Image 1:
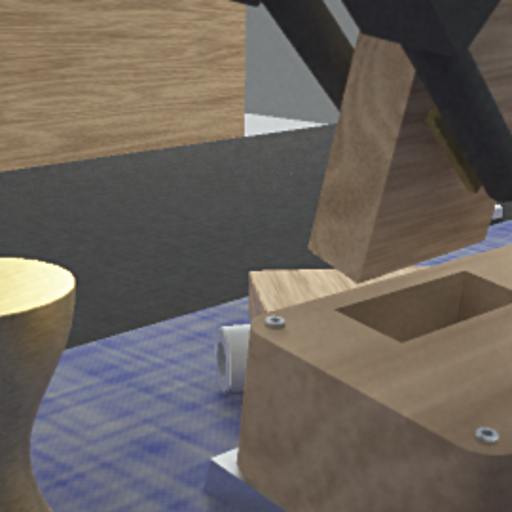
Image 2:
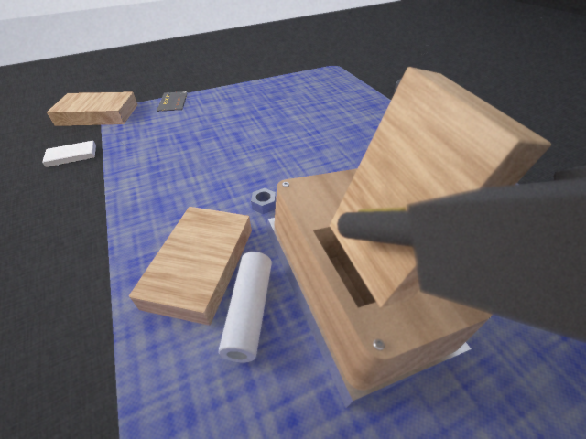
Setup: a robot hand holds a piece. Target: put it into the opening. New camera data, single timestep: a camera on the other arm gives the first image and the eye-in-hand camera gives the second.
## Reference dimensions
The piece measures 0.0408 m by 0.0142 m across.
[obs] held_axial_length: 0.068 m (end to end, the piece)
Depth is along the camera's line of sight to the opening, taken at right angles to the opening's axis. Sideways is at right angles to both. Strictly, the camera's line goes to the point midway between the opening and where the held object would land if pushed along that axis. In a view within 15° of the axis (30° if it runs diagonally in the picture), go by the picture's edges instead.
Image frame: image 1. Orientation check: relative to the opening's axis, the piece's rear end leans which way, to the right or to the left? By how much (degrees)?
6.8° right
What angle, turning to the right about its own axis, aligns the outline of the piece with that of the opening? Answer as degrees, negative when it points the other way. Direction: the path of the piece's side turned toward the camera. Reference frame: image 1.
-0.7
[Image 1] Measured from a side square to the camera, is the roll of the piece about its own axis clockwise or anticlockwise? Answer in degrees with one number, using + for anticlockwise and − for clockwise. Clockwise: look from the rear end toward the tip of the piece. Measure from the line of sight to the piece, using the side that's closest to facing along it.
-34.7
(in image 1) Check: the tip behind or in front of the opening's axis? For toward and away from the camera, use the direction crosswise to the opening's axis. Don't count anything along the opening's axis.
in front
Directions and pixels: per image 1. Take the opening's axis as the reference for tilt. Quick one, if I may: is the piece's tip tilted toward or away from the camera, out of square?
Away
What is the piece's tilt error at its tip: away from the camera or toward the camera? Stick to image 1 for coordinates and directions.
The tip is off by 8.3° away from the camera.
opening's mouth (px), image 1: (436, 303)
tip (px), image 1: (400, 246)
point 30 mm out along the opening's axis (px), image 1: (458, 172)
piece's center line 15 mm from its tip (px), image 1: (418, 182)
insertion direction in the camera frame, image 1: [-0.14, 0.94, 0.31]
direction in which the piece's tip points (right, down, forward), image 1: [-0.24, 0.86, 0.44]
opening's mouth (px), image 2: (351, 260)
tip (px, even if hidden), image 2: (366, 261)
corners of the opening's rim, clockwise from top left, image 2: (312, 230), (345, 223), (396, 295), (358, 307)
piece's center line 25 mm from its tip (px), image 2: (395, 216)
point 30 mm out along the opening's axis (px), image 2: (367, 211)
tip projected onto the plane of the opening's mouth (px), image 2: (357, 282)
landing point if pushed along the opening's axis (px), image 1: (391, 309)
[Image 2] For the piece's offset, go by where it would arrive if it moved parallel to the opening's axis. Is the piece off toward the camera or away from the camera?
toward the camera
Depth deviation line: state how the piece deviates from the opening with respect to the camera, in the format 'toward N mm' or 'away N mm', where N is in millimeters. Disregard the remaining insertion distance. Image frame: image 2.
toward 10.5 mm
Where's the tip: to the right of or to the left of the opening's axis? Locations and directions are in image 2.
right
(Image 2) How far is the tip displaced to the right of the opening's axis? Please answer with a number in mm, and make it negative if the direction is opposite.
6.0
